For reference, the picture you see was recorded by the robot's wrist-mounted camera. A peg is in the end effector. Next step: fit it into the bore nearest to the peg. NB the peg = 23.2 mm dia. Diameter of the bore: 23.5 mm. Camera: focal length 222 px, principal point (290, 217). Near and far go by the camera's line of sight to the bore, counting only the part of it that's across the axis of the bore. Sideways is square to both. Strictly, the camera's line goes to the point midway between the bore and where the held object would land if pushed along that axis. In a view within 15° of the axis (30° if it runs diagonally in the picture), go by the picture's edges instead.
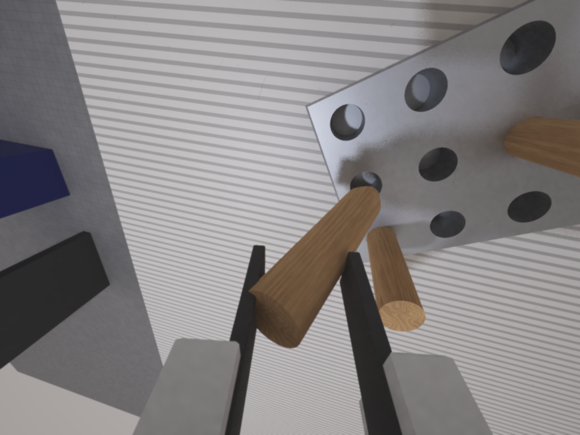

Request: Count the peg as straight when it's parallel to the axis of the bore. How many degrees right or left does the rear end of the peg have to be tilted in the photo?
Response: 20° right.

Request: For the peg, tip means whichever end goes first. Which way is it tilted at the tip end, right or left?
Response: right
